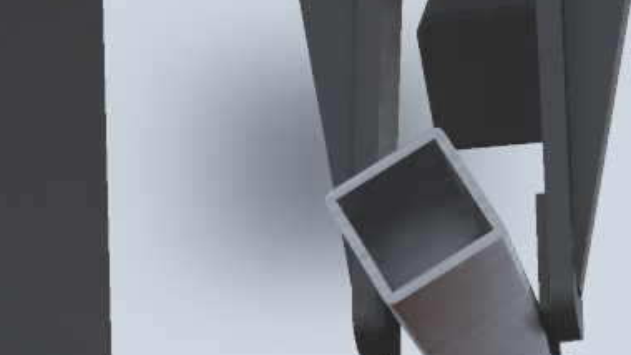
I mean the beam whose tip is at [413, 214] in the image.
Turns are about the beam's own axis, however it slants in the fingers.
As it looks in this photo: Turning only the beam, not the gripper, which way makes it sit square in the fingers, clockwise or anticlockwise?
Clockwise
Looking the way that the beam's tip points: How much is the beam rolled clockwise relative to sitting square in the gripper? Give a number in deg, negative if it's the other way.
27
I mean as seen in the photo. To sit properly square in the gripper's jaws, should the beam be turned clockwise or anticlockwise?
Clockwise
